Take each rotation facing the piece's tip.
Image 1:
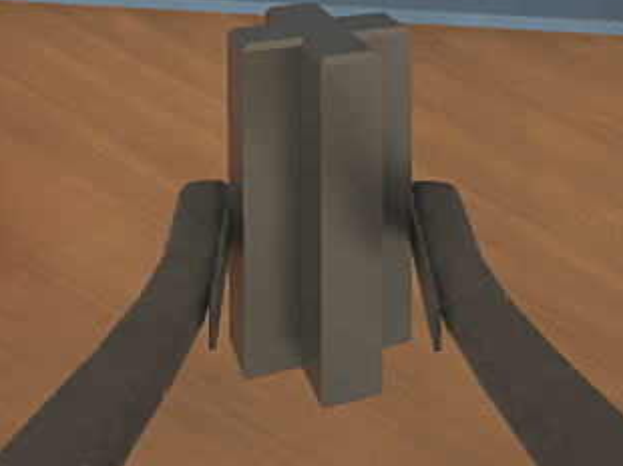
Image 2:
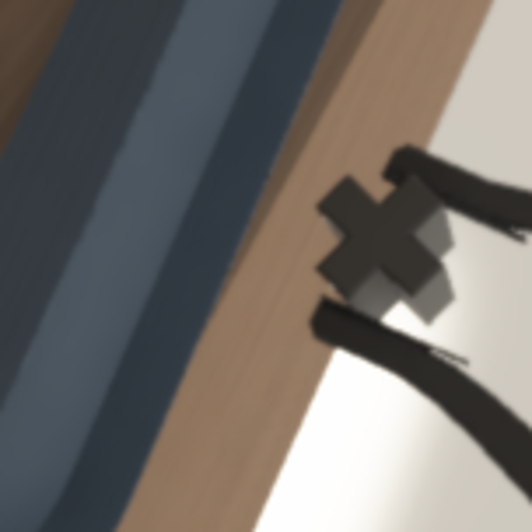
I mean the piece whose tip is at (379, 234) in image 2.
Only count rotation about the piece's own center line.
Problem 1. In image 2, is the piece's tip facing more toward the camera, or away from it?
Toward

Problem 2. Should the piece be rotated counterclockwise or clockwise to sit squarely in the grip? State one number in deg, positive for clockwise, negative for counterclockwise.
-19
